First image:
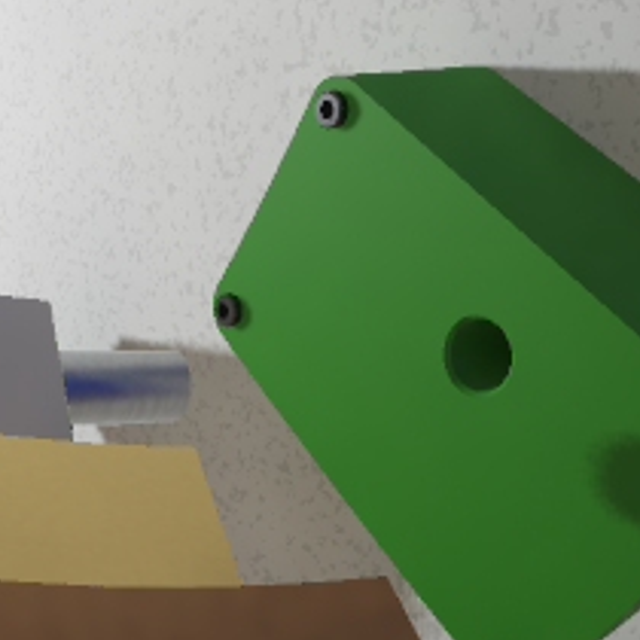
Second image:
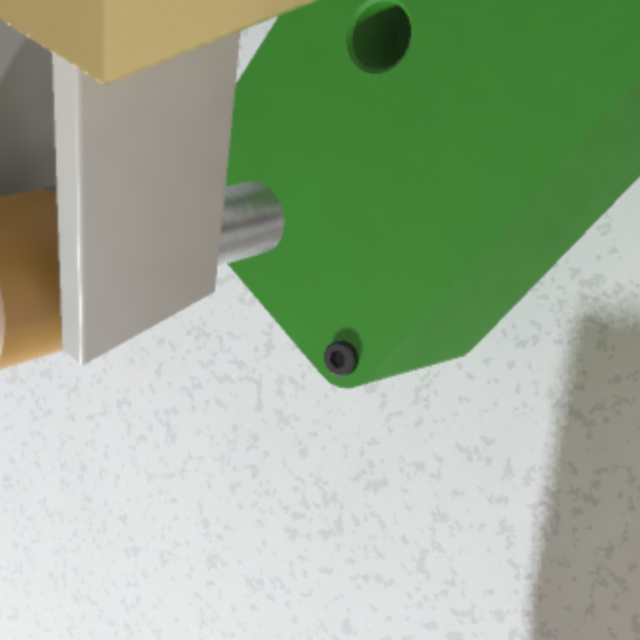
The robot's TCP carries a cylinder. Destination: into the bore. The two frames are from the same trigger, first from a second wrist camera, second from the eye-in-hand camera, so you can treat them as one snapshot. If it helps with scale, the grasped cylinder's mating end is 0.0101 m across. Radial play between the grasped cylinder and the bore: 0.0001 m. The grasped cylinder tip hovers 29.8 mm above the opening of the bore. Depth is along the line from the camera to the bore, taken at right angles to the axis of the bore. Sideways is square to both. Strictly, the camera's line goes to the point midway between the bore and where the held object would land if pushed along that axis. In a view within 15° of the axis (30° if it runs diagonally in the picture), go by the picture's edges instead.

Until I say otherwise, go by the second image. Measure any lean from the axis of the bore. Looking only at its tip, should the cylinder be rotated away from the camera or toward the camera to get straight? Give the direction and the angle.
Away from the camera, 6°
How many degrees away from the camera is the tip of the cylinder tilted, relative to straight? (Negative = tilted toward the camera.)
-6°
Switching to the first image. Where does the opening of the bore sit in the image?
[477, 356]
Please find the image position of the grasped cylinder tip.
[172, 385]
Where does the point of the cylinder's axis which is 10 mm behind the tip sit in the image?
[102, 387]
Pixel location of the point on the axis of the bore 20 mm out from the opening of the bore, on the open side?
[372, 394]
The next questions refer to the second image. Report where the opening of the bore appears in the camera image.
[378, 35]
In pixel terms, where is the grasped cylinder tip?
[256, 217]
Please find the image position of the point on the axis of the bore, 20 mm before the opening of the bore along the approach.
[302, 24]
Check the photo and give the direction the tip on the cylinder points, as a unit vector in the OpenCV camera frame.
[0.79, -0.24, 0.57]
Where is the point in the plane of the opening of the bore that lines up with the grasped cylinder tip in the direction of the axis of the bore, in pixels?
[373, 208]
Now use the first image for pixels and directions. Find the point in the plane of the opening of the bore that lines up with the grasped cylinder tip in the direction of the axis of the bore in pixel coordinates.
[336, 347]
